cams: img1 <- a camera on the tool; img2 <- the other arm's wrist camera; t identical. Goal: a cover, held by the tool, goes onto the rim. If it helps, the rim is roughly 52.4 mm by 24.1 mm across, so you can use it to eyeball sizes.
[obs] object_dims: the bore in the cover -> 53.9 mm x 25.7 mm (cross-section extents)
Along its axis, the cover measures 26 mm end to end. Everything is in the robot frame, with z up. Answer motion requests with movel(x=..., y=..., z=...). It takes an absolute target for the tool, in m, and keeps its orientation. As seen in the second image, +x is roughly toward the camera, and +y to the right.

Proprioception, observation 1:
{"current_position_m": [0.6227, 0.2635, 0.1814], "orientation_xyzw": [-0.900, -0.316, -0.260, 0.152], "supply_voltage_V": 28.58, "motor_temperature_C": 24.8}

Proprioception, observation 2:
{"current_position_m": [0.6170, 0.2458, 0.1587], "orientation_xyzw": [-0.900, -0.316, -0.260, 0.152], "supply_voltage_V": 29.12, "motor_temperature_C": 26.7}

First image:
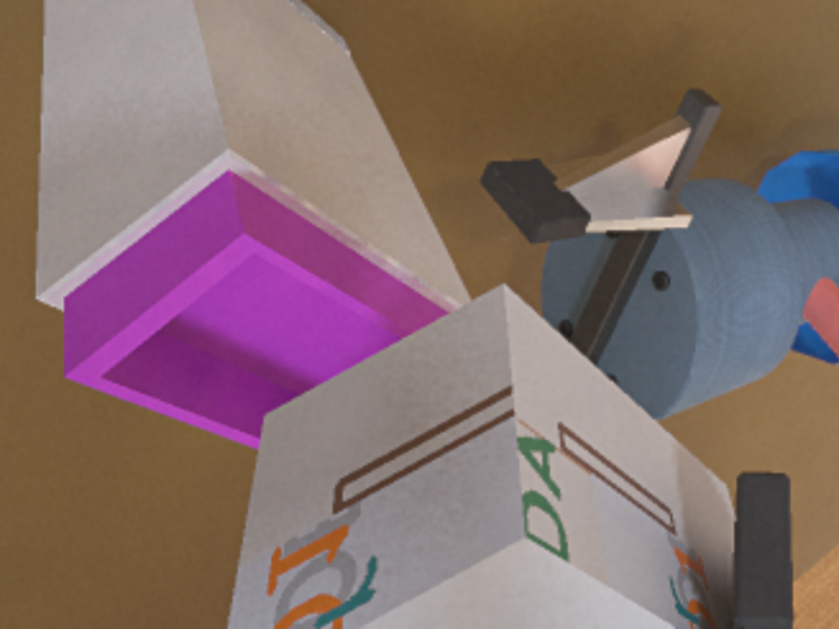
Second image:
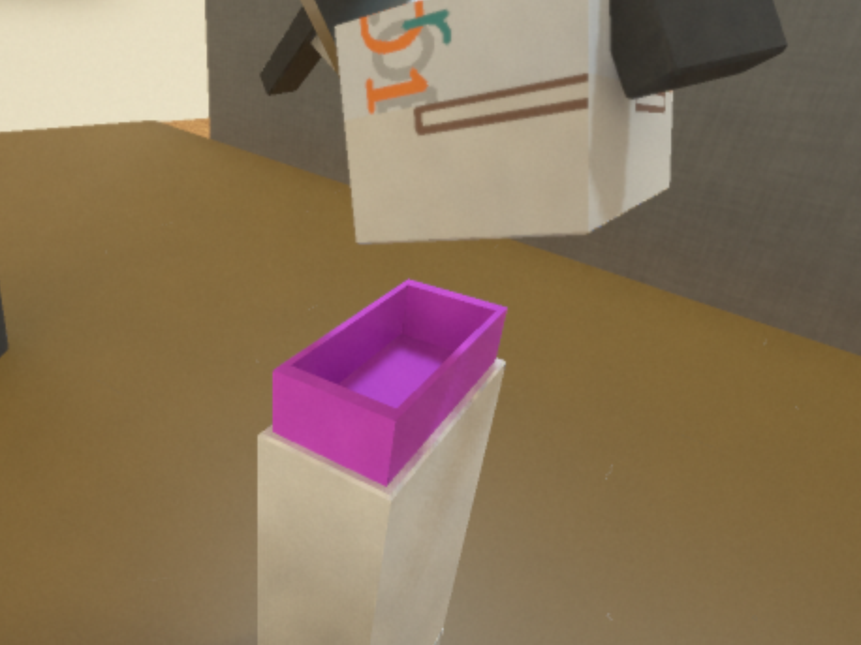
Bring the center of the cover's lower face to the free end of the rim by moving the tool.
movel(x=0.6040, y=0.2294, z=0.1287)
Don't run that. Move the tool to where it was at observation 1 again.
movel(x=0.6227, y=0.2635, z=0.1814)
